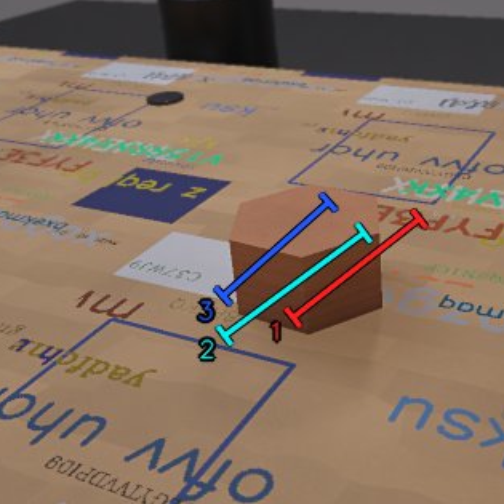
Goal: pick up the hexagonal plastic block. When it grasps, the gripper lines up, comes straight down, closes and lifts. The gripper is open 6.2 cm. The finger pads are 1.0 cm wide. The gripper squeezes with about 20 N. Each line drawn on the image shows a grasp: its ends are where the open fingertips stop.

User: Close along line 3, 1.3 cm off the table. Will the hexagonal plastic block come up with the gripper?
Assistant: Yes
